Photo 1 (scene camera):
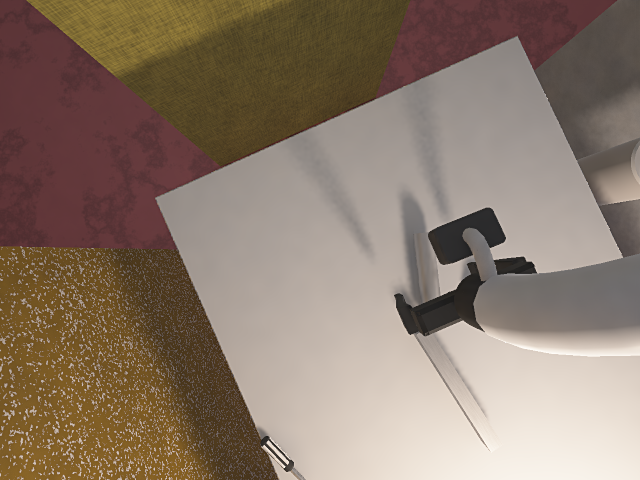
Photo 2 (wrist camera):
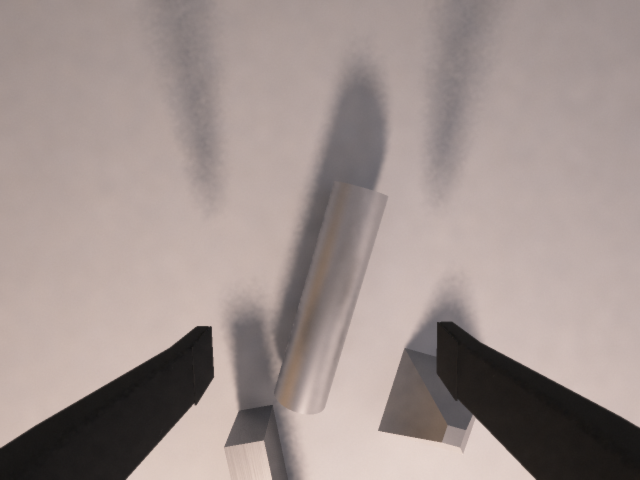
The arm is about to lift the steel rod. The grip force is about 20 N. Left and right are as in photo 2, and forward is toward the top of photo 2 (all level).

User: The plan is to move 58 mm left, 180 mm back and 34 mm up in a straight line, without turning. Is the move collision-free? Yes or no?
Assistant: Yes
